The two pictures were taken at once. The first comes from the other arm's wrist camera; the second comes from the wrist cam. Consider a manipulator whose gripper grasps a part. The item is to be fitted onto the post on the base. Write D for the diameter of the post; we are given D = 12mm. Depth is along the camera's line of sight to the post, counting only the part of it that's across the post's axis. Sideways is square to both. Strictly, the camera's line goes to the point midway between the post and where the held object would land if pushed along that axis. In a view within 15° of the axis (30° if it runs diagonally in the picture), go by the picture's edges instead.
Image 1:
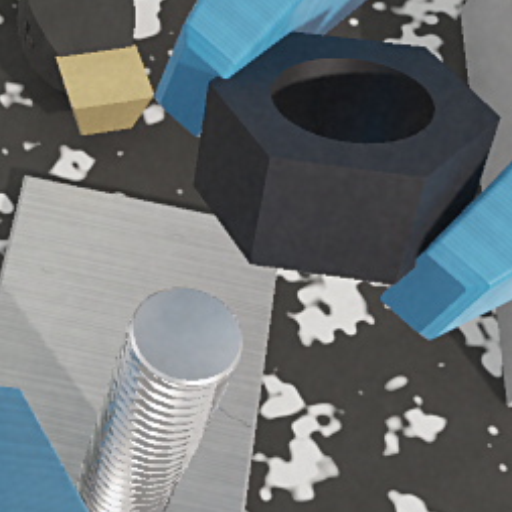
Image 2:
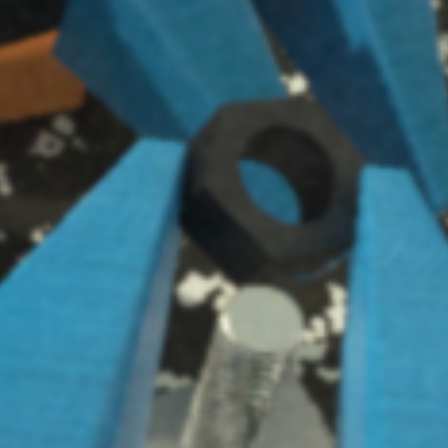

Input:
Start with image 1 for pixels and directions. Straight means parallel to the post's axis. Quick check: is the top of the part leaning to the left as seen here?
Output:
Yes.

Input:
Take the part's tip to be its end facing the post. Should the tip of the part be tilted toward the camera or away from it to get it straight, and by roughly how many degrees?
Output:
Away from the camera, 16°

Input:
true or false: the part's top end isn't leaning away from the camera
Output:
false

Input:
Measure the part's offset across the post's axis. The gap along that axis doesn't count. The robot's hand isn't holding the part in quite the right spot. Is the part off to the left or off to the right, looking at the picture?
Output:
It's off to the right.

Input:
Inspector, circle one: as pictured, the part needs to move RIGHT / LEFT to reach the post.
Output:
Left
